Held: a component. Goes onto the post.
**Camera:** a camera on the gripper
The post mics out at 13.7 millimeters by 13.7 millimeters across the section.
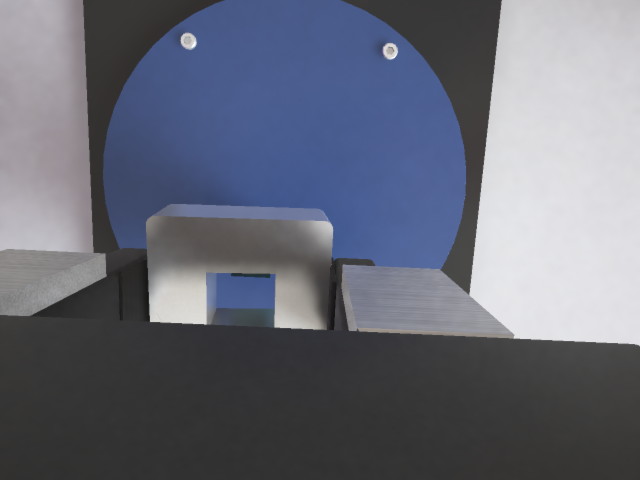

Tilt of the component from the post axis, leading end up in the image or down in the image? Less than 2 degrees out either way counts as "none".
up
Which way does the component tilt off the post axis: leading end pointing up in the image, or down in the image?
up
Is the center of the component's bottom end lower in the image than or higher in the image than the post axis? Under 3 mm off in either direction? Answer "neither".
lower
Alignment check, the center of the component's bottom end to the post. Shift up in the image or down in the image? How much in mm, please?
up, 6.0 mm
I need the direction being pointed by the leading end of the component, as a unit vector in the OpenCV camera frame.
[-0.10, -0.23, 0.97]
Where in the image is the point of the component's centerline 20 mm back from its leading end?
(241, 303)
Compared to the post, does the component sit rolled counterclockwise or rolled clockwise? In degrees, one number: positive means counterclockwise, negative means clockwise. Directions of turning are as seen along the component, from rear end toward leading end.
0
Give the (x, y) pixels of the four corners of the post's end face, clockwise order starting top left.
(231, 238), (270, 239), (269, 277), (231, 276)
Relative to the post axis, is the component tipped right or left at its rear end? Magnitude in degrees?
right, 6 degrees
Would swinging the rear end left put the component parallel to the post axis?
yes
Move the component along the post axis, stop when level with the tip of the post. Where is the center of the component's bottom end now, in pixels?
(250, 274)
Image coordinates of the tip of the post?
(250, 258)
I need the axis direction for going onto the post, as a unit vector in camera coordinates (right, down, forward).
[0.00, -0.17, 0.99]
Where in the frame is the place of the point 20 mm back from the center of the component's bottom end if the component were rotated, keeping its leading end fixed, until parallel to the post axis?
(234, 299)
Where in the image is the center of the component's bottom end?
(245, 281)
